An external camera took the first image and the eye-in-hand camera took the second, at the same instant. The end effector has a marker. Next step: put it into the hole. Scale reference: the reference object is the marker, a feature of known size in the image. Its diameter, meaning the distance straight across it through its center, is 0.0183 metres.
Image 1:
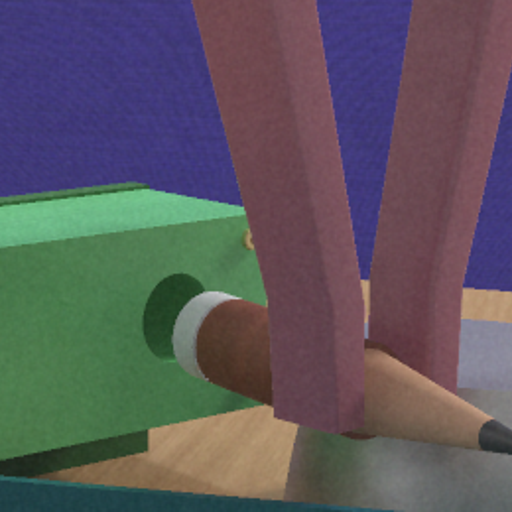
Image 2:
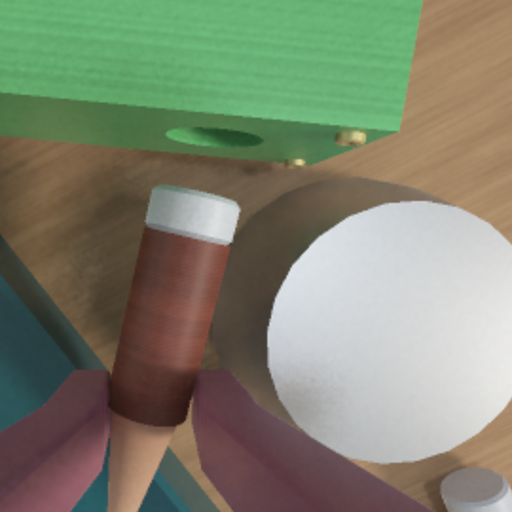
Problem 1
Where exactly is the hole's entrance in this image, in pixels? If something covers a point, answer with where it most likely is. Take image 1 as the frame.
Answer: (176, 317)
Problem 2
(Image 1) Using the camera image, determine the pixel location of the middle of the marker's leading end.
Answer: (206, 333)
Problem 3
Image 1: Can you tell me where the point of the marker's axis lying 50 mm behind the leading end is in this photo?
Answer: (376, 394)
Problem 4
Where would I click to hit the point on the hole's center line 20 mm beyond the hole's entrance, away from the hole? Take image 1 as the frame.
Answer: (246, 336)
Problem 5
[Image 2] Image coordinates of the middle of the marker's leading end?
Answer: (197, 194)
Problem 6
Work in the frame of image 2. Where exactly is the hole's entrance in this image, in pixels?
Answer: (214, 138)
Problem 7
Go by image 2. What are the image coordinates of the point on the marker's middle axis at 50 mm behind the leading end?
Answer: (143, 419)
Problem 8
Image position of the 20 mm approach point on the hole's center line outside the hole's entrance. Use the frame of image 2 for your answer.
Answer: (202, 240)
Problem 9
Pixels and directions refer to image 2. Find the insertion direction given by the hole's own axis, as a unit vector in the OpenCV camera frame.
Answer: [0.09, -0.98, -0.19]
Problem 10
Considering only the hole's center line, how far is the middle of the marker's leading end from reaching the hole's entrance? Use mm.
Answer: 11 mm
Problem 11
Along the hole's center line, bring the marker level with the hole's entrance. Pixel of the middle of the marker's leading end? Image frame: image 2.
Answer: (203, 138)
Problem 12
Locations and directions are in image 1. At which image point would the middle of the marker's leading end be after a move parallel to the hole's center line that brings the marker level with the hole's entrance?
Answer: (169, 323)
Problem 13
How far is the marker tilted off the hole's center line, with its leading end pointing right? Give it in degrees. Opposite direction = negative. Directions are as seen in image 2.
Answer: +8
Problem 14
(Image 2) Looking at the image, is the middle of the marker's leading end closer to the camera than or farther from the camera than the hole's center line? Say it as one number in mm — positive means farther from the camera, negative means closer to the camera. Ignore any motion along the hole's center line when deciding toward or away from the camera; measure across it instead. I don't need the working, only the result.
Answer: +1
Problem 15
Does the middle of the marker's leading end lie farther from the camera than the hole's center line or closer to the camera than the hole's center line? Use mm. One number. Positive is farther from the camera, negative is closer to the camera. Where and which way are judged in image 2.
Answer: +1
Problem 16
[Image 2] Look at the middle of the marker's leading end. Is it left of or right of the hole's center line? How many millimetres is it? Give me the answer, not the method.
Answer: left, 2 mm
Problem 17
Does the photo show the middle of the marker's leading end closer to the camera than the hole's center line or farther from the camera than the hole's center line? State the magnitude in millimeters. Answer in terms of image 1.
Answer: closer, 2 mm
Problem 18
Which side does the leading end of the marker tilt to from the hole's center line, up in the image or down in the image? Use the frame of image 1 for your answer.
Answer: up
